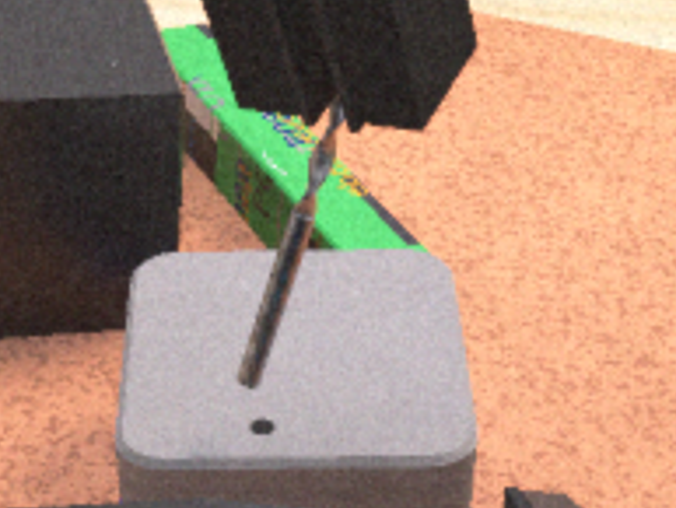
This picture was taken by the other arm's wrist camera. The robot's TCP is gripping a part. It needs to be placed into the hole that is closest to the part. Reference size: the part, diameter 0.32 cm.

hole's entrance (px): (262, 427)
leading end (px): (247, 383)
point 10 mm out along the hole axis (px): (261, 367)
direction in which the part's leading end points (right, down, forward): [-0.29, 0.82, 0.50]
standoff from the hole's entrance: 8 mm
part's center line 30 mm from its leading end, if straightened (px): (242, 181)
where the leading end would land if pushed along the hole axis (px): (248, 430)
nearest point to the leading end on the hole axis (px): (261, 380)
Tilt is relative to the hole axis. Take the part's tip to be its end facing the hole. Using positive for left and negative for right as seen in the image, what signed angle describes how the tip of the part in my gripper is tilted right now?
18°
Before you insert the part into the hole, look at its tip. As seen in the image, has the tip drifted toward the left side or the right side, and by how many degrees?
The left side, 18 degrees
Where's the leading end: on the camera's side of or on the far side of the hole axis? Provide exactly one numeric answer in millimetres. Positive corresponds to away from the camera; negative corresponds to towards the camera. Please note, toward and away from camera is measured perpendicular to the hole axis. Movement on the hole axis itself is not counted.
-1
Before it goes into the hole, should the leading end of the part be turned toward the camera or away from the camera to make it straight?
away
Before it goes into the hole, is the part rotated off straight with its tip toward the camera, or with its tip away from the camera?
It's rotated with its tip toward the camera.
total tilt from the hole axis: 21°
